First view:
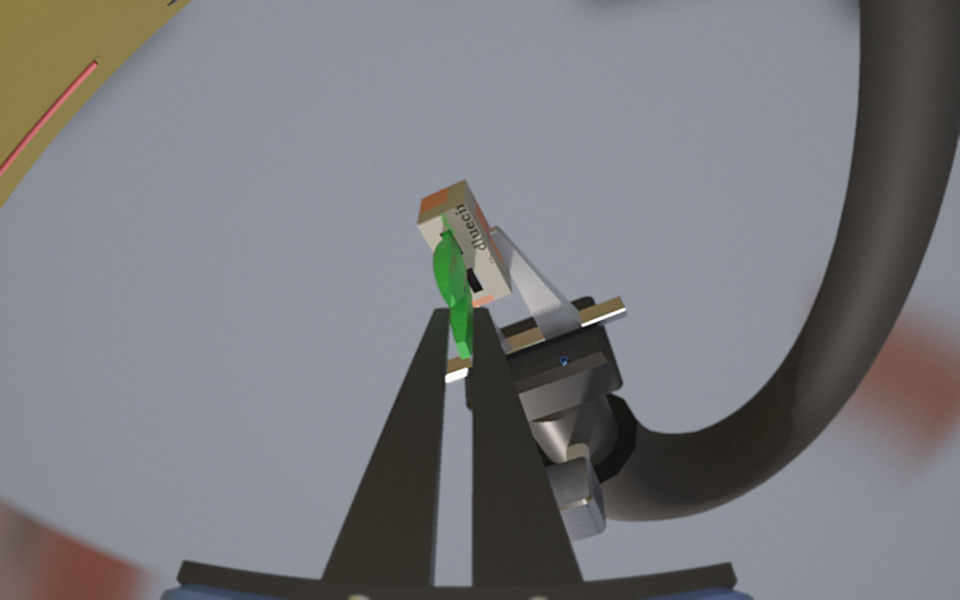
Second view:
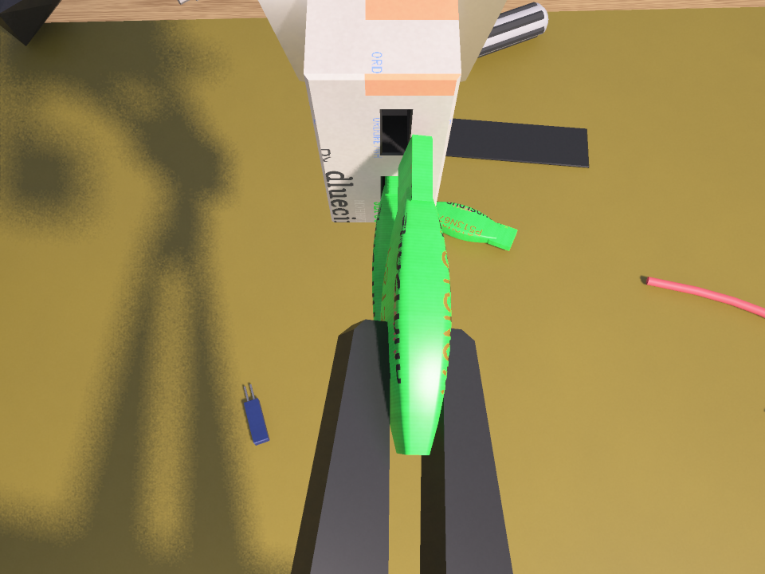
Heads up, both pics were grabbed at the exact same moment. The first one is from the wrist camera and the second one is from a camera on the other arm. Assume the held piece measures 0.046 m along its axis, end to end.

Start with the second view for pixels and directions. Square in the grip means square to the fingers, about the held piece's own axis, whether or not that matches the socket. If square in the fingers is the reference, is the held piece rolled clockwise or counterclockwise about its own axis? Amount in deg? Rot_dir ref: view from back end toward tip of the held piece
15 deg counterclockwise

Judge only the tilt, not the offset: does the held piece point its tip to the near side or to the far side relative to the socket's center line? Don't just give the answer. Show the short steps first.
If it were straight, the held piece would be seen about 59° from end-on
It's seen about 63° from end-on
Its back end leans 63 - 59 = 4° to the far side, so its tip points to the near side
=> Near side

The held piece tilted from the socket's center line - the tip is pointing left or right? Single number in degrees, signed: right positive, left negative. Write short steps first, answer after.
Tip at (414, 151)
30 mm back along its center line: (413, 340)
If it were straight, that would be at (418, 337)
The difference has a component of 4.8 px left
At about 6.98 px/mm, that's 4.8 / 6.98 = 0.7 mm
Its back end leans asin(0.7 / 30) = 1° that way, so its tip points right
=> 1

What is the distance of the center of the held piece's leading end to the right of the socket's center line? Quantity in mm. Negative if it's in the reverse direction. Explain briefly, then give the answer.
Tip at (414, 151), socket at (395, 133)
Gap along the axis ≈ 2.6 mm
Pushed straight in, it lands at (414, 137)
Its miss has a component of 18.6 px right
Scale that way ≈ 6.32 px/mm
Offset = 18.6 / 6.32 = 2.9 mm
=> 2.9

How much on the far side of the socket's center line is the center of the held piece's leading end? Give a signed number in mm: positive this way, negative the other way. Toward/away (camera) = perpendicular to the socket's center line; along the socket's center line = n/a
1.1

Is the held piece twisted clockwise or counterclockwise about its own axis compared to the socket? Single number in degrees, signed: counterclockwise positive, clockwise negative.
-10

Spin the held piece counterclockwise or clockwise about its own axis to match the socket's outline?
Counterclockwise
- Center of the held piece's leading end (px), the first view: (465, 285)
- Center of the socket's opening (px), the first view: (472, 280)
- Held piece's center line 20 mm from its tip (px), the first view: (464, 310)
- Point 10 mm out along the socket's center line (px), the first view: (472, 294)
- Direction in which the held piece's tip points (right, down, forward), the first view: [-0.01, -0.52, 0.85]
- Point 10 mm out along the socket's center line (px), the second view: (396, 190)
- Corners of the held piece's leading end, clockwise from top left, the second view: (412, 134), (431, 136), (416, 166), (398, 165)
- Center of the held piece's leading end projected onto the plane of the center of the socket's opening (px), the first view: (465, 281)

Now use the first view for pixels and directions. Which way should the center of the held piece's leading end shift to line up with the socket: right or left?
Right
